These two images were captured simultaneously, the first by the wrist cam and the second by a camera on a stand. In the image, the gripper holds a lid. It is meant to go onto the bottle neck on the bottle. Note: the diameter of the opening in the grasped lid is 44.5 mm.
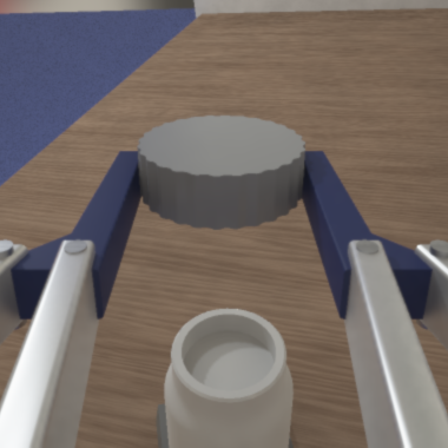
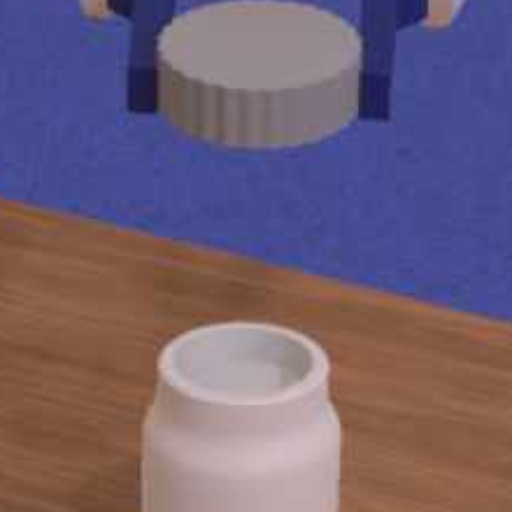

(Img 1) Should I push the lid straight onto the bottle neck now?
Not yet. Swing the lid's back end 6° nearer to the camera, pivoting on its leading end. Move the lid 2.3 mm to the right. Then guide it straight on.
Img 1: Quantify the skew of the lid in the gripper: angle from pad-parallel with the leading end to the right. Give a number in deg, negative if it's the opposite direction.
0
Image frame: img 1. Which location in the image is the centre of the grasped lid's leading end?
(221, 188)
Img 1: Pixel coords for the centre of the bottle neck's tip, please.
(228, 349)
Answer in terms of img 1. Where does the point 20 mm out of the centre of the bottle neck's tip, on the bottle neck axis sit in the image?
(228, 310)
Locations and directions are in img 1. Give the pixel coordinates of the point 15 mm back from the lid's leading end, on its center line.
(221, 143)
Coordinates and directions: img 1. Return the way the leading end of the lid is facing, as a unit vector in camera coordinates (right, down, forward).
[0.00, 0.92, 0.39]
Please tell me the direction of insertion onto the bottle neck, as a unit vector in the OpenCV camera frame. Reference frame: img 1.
[0.01, 0.88, 0.48]
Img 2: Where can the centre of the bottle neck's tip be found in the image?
(243, 360)
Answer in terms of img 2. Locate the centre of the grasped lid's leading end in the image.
(259, 100)
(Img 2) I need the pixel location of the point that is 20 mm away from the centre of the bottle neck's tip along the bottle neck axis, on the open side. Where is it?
(245, 289)
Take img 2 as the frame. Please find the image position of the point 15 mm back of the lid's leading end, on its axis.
(259, 45)
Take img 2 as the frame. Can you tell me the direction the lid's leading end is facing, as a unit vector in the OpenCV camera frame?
[-0.03, 0.91, 0.41]
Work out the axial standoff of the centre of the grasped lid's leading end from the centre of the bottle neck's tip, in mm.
71.2 mm
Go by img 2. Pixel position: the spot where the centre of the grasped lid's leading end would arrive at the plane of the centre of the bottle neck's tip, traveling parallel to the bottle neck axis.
(252, 360)
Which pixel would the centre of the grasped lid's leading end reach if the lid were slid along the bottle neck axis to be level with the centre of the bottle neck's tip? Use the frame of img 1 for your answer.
(222, 349)
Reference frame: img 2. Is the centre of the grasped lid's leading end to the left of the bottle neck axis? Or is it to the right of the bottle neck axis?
right
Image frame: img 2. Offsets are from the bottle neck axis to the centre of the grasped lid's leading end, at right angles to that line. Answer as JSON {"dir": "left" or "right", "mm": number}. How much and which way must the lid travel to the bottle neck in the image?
{"dir": "left", "mm": 2.3}
